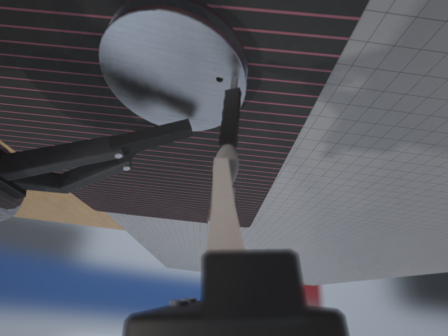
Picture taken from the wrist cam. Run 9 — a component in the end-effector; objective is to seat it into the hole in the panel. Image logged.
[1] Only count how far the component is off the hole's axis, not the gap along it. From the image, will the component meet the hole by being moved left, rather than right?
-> Yes
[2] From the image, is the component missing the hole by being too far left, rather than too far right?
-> No
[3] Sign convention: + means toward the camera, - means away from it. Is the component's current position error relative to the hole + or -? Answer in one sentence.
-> The error is +.
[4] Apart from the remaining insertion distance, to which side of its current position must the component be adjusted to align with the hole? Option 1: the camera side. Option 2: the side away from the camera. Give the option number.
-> 2
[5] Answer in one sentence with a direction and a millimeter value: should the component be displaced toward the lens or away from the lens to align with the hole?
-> It should be displaced 3.3 mm away from the lens.
